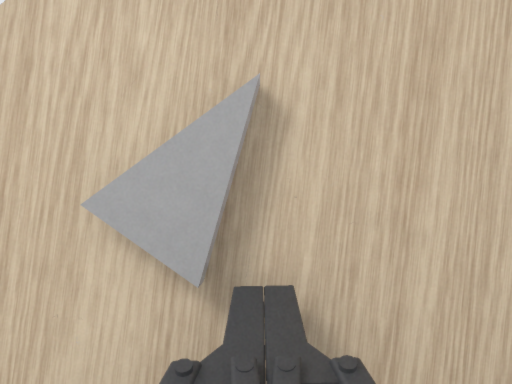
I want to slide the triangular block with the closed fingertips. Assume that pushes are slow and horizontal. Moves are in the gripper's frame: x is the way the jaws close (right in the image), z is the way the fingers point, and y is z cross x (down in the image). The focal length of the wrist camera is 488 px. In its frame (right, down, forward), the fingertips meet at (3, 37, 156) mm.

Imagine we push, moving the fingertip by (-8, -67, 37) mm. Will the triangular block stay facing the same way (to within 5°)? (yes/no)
no

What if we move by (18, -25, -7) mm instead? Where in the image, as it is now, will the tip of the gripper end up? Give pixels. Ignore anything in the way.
(326, 253)
